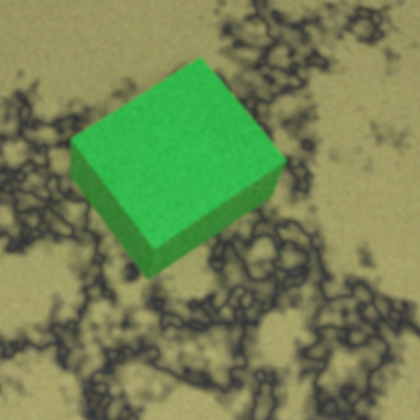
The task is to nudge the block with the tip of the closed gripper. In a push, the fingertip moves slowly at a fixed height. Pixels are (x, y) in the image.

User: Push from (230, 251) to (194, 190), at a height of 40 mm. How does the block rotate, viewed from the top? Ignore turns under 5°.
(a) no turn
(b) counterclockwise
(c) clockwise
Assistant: a

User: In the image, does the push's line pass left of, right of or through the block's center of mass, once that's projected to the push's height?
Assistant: Through it

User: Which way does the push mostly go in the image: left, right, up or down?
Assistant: up
